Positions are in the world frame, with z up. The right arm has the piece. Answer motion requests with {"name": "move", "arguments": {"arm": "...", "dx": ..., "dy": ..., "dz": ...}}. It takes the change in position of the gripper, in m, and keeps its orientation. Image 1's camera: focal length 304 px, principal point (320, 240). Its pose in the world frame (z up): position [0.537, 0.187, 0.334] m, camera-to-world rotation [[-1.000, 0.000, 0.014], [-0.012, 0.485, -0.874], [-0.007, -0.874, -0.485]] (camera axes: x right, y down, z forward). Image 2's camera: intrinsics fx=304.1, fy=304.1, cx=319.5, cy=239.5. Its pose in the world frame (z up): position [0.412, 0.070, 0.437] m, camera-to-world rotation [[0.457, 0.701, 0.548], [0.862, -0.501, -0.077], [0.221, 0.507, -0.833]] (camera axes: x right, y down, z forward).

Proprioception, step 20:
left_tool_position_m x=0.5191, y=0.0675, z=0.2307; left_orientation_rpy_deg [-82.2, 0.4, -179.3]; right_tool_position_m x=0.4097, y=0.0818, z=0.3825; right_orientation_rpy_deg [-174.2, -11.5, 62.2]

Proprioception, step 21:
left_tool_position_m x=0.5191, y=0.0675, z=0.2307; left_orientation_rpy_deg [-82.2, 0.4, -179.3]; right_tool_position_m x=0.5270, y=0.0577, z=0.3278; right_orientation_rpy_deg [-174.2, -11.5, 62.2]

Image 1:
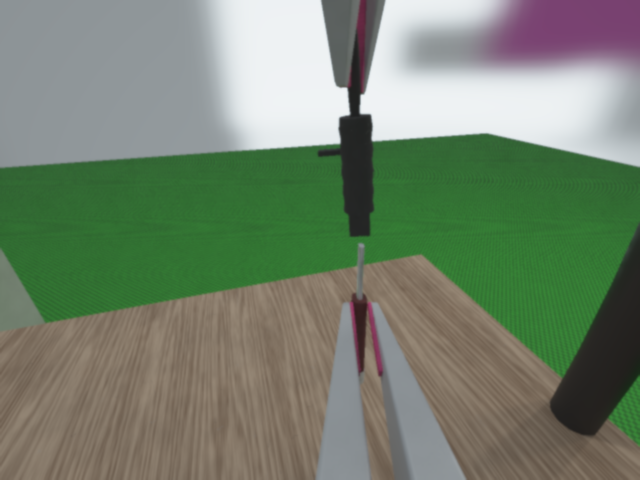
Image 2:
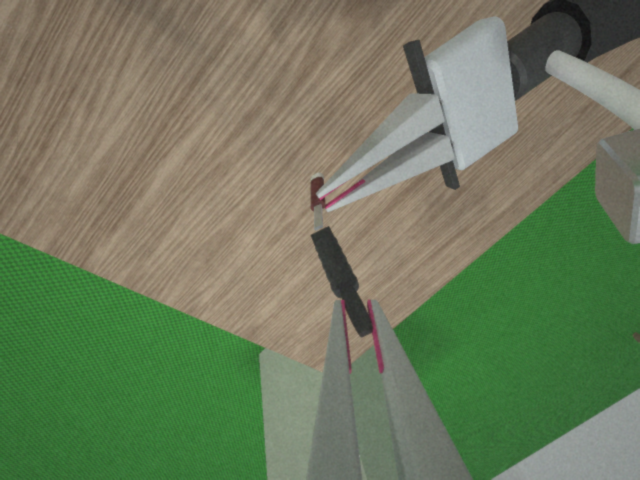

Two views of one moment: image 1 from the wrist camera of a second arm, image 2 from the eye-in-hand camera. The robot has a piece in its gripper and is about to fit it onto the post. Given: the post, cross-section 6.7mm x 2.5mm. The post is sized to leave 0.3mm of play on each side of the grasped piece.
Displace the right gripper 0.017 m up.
{"name": "move", "arguments": {"arm": "right", "dx": 0.0000, "dy": 0.0000, "dz": 0.0170}}
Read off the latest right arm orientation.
[-174.2, -11.5, 62.2]
